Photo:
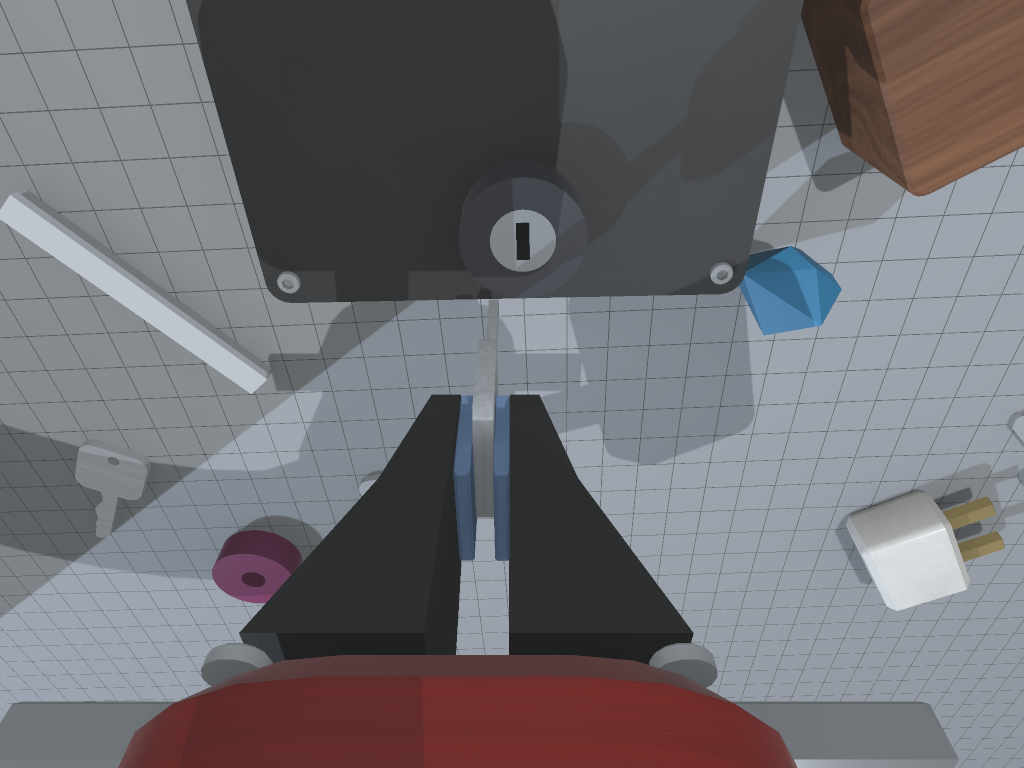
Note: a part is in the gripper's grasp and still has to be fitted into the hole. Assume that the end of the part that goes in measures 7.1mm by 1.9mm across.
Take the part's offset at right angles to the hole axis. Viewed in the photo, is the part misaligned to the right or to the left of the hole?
Left
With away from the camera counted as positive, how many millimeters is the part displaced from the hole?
14.0 mm
